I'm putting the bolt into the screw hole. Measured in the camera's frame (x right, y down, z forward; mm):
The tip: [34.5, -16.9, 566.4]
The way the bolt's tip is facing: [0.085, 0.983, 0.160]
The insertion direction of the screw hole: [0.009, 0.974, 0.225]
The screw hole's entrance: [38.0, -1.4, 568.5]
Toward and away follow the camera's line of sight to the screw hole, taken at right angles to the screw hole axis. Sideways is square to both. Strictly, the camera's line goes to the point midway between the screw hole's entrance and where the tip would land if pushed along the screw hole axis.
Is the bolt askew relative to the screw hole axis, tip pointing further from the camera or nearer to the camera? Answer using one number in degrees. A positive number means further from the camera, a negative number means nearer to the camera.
-3
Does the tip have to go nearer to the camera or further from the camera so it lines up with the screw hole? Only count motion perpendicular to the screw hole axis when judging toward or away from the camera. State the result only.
Nearer
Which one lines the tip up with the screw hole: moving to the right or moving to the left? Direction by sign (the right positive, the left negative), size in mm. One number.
3
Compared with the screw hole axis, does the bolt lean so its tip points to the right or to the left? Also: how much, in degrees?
5° right
